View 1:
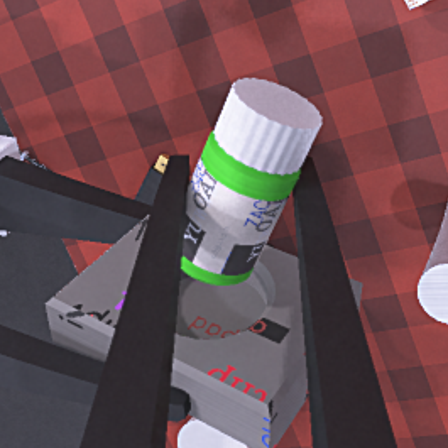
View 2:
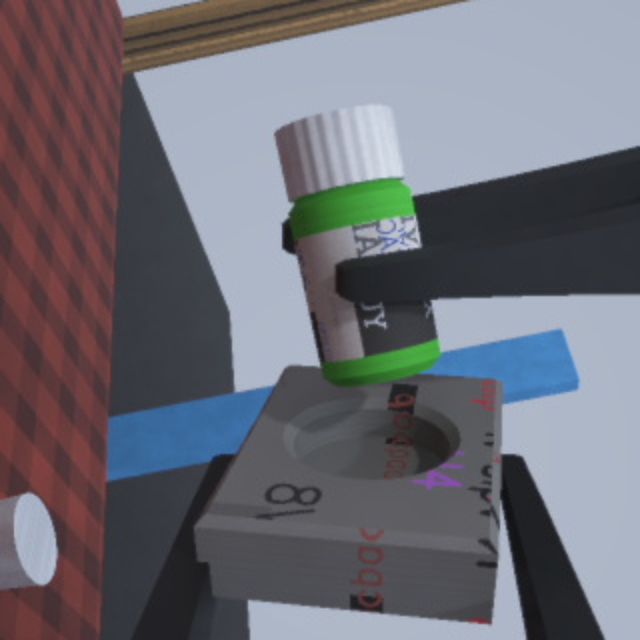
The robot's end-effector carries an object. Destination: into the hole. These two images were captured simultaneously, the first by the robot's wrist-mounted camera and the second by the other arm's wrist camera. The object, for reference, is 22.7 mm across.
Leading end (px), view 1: [207, 259]
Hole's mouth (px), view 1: [209, 289]
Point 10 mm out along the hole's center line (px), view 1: [208, 260]
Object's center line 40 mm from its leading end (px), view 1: [267, 126]
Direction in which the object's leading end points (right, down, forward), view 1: [-0.36, 0.81, 0.45]
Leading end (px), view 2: [383, 375]
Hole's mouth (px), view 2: [371, 434]
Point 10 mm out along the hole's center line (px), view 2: [372, 388]
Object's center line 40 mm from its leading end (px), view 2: [340, 159]
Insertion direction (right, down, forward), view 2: [-0.01, 0.87, 0.49]
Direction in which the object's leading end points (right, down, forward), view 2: [0.20, 0.96, 0.20]
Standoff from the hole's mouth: 12 mm
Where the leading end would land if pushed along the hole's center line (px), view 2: [382, 433]
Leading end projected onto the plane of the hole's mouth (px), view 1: [208, 295]
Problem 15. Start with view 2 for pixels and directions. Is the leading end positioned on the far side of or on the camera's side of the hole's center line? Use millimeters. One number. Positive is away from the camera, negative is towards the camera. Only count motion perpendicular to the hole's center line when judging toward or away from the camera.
1
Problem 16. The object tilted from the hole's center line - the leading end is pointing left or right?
Right
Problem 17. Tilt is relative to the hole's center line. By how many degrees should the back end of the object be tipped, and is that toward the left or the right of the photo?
12°, toward the right.
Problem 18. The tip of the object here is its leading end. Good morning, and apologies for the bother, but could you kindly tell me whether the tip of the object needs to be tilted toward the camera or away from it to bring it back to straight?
Away
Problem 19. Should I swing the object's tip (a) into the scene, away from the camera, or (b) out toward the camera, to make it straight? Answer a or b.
a
